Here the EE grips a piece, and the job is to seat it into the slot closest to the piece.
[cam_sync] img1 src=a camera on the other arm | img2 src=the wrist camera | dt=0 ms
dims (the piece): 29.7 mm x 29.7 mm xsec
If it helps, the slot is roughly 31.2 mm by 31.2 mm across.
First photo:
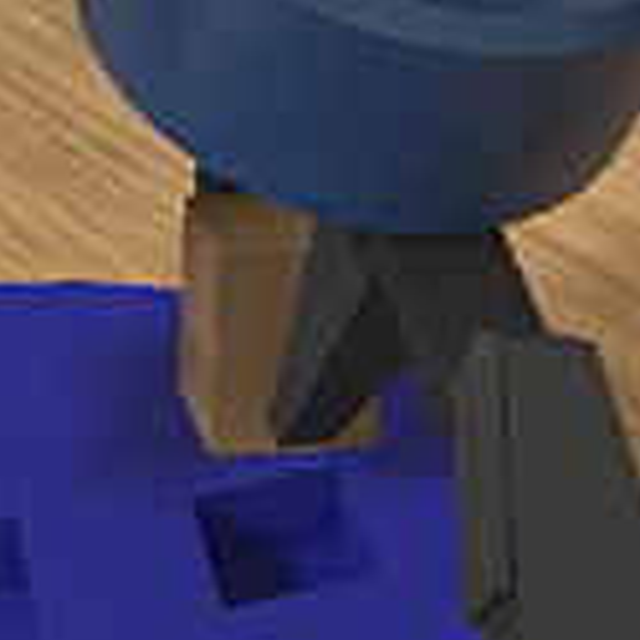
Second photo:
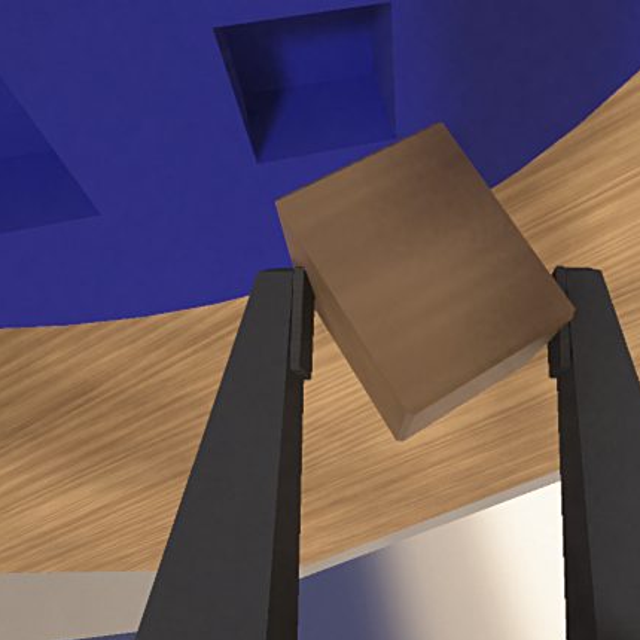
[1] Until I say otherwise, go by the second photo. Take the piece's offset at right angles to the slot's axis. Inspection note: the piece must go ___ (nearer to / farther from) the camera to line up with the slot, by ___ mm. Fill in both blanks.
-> Nearer to, 1 mm

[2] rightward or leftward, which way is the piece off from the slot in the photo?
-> rightward

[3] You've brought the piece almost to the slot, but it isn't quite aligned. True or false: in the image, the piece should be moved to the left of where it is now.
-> True

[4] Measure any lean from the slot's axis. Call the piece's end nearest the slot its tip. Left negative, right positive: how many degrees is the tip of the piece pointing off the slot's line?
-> -16°

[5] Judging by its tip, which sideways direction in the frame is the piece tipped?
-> Left

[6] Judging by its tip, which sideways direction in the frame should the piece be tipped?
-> Right

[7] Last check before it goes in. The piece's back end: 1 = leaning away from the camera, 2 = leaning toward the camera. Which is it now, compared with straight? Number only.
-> 1

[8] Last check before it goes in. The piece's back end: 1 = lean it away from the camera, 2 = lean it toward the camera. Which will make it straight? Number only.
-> 2

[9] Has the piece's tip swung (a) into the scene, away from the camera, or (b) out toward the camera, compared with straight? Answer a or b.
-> b
